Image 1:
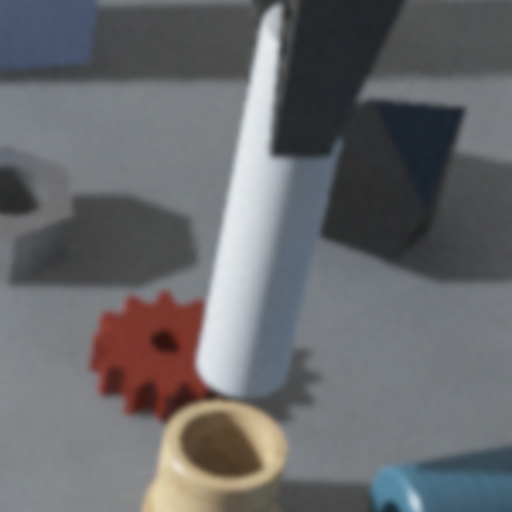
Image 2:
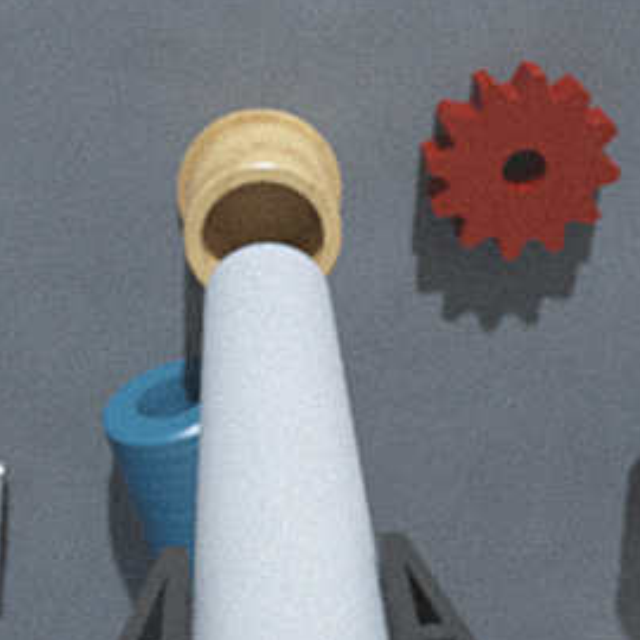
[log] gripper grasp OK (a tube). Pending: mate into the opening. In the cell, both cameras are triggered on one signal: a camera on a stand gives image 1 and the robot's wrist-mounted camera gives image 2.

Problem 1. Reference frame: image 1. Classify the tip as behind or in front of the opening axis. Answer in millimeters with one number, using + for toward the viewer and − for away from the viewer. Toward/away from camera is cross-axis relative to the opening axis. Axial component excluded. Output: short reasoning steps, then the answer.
Image 1: tip at (243, 366), opening at (226, 444)
Image 2: tip at (267, 301), opening at (262, 239)
Let g be the gap along the axis, d the offset away from image 1's camera, and s the offset to the right in image 1
s ≈ 0.0 mm
In image 1 it looks 18.4 mm out along the axis: 0.71 g + 0.71 d = 18.4
In image 2 it looks 0.0 mm across the axis (right is positive): 0.95 d - 0.31 s = 0.0
Solving: g = 25.9 mm, d = 0.0 mm
Answer: 0.0
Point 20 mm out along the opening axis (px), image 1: (239, 384)
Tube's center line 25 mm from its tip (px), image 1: (259, 286)
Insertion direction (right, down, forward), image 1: [-0.02, 0.63, 0.77]
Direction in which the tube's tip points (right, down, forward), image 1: [-0.02, 0.63, 0.77]
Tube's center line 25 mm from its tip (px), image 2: (272, 377)
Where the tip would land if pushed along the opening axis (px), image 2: (262, 239)
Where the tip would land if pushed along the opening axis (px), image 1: (226, 444)
